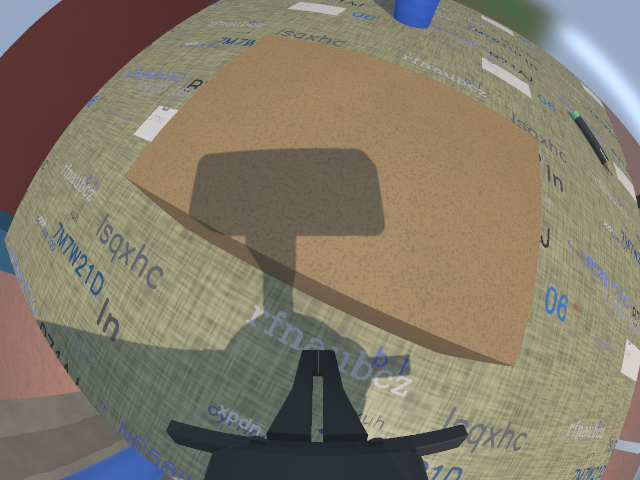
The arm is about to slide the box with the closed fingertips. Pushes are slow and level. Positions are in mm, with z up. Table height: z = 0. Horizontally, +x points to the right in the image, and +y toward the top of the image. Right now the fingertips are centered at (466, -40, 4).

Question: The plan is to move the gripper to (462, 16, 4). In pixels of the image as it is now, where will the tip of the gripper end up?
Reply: (310, 241)

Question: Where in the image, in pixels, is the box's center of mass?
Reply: (355, 175)

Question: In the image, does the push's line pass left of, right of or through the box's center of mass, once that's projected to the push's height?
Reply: Left of it

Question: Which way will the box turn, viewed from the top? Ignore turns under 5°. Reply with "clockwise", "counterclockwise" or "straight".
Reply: clockwise
